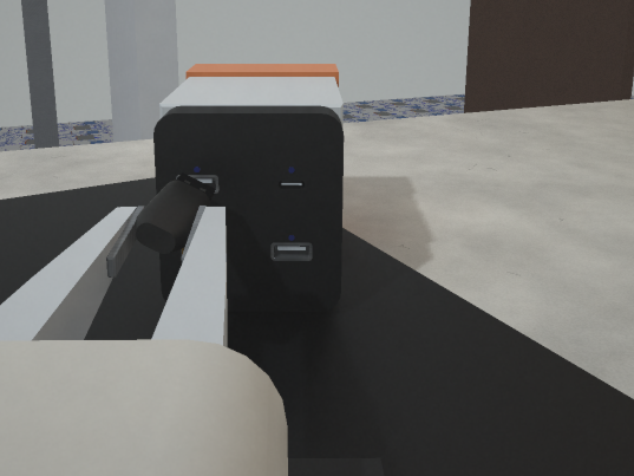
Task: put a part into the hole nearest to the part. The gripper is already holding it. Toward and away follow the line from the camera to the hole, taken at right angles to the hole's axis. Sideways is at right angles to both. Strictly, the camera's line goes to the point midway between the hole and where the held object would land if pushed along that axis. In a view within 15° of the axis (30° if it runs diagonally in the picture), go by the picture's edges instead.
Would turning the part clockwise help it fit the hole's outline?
No.
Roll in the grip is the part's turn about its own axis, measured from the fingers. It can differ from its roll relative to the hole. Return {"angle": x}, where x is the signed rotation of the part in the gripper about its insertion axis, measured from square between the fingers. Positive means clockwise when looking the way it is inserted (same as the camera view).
{"angle": 26}
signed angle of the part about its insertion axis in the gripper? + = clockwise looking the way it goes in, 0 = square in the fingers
+26°
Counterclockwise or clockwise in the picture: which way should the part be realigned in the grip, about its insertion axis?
counterclockwise
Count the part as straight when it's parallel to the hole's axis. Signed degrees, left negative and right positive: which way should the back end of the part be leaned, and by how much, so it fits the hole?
+4°
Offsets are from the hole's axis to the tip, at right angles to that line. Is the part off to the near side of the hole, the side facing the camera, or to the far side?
near
